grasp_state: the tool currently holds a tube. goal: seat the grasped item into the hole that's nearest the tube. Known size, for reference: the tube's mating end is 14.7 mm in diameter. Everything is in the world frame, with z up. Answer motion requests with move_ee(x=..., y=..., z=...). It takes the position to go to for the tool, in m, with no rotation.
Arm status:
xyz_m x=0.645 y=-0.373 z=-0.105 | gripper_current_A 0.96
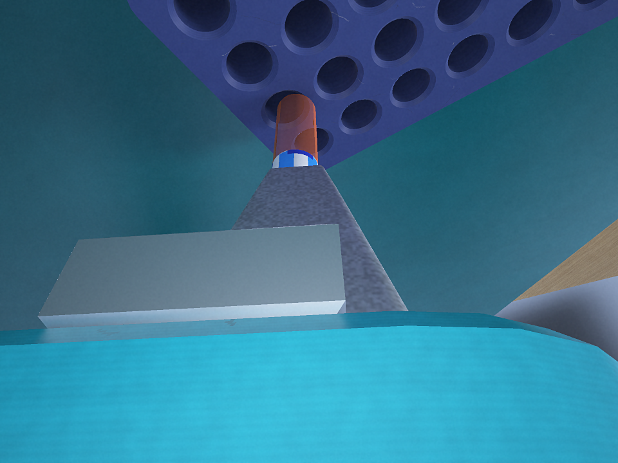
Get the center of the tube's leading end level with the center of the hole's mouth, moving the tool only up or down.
move_ee(x=0.645, y=-0.373, z=-0.107)
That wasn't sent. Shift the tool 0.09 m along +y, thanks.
move_ee(x=0.645, y=-0.283, z=-0.105)
